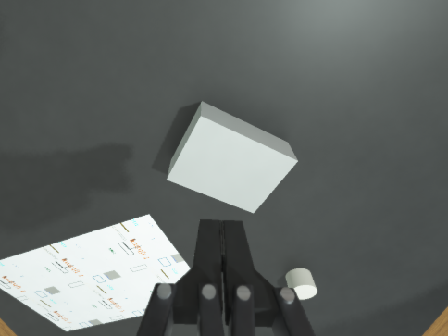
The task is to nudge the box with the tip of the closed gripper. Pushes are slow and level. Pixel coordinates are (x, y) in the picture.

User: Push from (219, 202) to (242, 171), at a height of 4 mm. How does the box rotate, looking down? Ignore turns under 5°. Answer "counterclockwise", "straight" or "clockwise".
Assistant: counterclockwise
